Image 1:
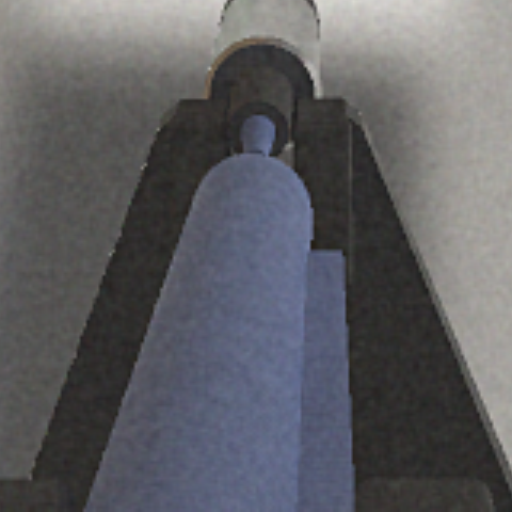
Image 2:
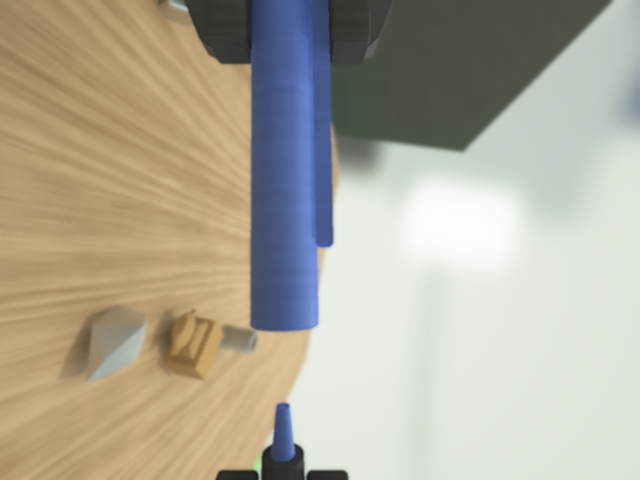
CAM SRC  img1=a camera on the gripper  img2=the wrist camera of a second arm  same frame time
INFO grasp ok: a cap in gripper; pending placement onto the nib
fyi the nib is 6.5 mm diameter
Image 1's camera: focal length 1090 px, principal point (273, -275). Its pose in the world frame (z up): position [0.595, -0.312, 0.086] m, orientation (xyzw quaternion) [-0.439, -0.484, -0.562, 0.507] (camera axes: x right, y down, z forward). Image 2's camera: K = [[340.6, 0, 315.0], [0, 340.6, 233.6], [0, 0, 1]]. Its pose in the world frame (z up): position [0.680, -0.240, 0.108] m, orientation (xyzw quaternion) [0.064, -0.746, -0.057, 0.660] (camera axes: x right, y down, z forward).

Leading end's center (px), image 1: (252, 213)
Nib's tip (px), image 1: (255, 159)
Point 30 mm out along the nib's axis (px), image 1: (234, 353)
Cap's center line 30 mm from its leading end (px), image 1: (214, 416)
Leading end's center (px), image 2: (284, 326)
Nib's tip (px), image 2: (283, 405)
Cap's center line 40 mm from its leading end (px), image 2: (283, 55)
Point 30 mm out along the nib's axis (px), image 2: (283, 187)
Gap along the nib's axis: 10.8 mm
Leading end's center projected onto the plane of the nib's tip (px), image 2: (284, 405)
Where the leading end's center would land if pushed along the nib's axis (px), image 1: (257, 159)

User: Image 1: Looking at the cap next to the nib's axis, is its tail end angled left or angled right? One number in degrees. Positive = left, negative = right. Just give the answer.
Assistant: 2

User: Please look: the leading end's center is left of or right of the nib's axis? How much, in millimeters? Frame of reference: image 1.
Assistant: Right, 0.2 mm

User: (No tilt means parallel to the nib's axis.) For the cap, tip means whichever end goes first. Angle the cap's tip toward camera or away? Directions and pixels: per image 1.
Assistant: toward

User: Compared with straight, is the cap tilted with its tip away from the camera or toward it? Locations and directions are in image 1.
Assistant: It's tilted with its tip away from the camera.
